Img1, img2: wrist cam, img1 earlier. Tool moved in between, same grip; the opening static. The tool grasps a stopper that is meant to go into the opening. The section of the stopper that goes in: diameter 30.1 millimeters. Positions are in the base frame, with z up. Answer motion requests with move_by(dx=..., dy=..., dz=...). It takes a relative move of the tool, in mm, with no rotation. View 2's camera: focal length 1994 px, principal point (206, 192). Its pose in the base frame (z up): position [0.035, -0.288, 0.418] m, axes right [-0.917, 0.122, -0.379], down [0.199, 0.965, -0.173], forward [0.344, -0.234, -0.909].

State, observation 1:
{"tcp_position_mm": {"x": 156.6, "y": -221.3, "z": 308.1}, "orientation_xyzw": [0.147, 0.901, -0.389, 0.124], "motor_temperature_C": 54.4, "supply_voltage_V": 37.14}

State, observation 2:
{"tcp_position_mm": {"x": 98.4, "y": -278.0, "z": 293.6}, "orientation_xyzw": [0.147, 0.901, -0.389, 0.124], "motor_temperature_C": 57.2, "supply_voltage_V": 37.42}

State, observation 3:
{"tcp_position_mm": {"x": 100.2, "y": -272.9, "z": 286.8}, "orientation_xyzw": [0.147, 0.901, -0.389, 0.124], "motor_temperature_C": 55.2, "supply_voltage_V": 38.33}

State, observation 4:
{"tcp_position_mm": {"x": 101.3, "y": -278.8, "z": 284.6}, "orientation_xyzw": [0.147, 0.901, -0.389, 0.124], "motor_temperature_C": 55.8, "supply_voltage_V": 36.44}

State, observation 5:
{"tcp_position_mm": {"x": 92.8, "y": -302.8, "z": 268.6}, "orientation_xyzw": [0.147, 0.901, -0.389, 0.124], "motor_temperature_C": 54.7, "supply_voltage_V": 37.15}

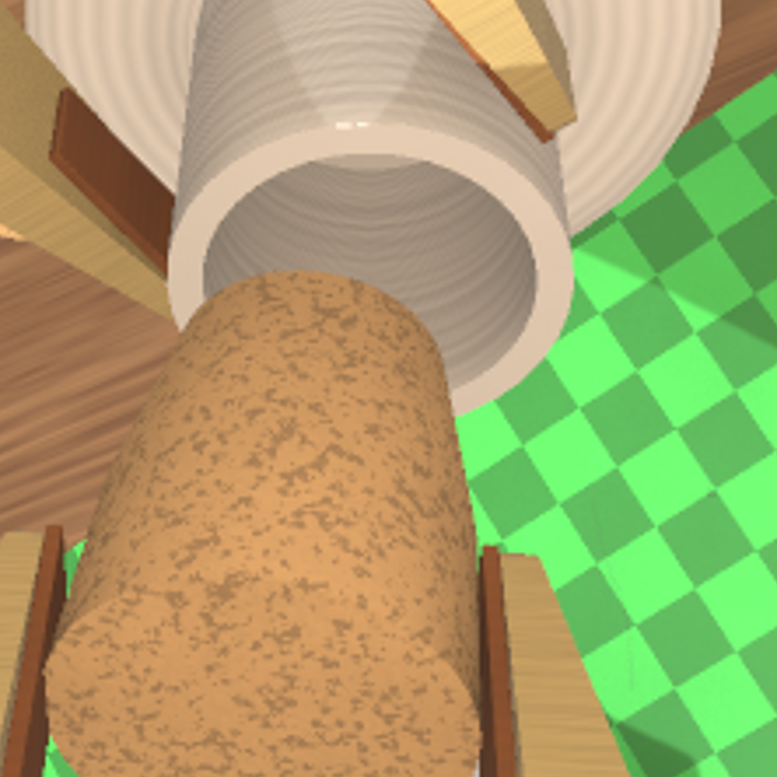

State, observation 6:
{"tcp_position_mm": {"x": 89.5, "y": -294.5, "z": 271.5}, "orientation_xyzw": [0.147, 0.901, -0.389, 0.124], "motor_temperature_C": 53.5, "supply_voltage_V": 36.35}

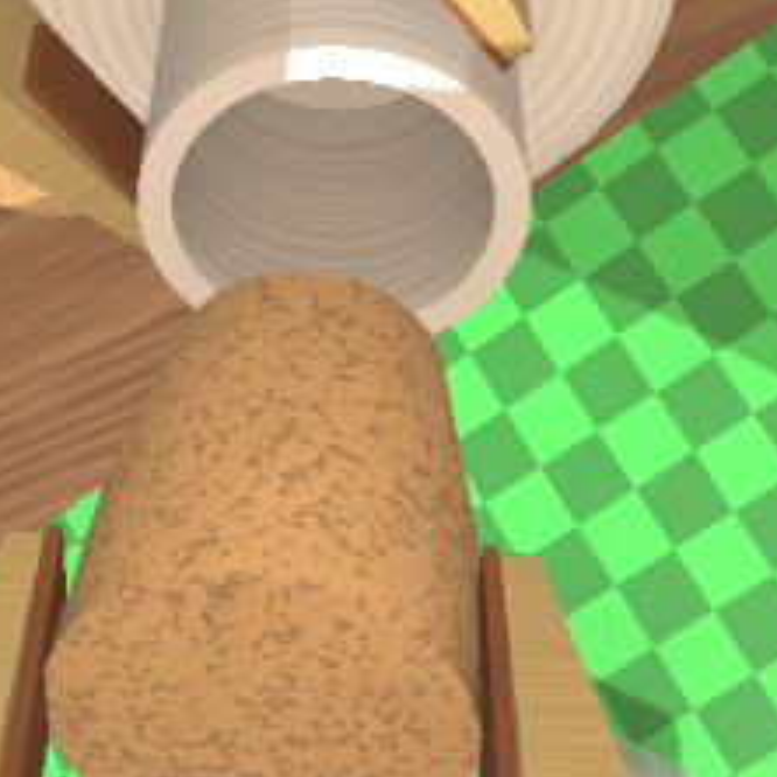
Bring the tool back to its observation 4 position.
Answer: move_by(dx=11.8, dy=15.7, dz=13.1)

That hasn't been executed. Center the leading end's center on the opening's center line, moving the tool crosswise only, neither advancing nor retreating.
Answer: move_by(dx=-2.2, dy=-0.9, dz=0.8)
